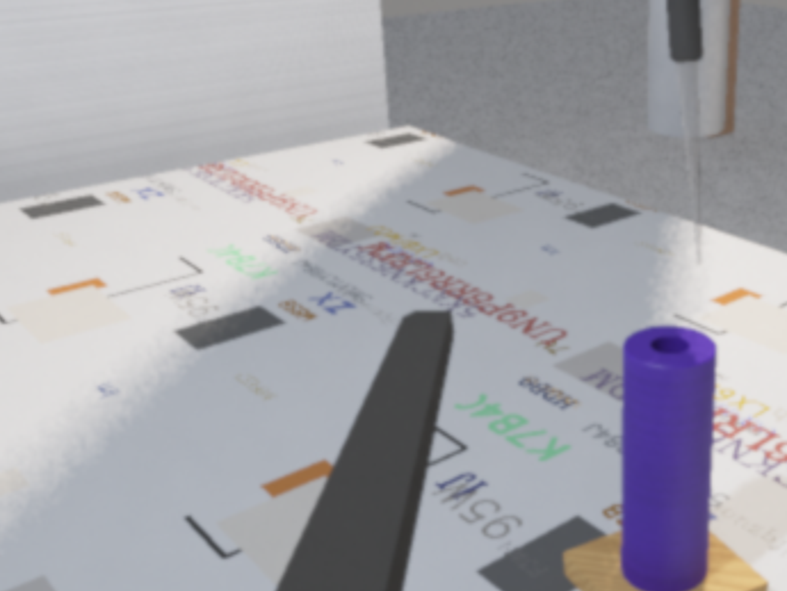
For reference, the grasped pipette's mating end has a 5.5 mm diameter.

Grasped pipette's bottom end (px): (699, 263)
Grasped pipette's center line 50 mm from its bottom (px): (687, 71)
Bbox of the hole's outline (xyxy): [650, 336, 690, 353]
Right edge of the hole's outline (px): (690, 345)
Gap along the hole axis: 11 mm
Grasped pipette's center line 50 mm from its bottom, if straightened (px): (706, 74)
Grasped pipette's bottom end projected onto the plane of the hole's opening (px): (698, 301)
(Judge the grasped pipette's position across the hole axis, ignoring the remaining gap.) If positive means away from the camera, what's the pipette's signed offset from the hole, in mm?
+26 mm
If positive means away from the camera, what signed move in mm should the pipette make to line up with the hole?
-26 mm
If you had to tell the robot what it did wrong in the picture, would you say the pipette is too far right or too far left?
I'd say it's too far right.
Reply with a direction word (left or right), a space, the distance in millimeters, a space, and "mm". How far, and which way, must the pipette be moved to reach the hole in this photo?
left 7 mm
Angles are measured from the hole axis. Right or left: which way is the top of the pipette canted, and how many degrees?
Left, 5 degrees
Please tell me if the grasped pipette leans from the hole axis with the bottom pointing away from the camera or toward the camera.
Toward
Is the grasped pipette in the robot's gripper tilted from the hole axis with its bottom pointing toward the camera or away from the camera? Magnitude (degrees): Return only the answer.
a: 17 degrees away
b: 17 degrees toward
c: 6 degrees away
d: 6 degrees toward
d
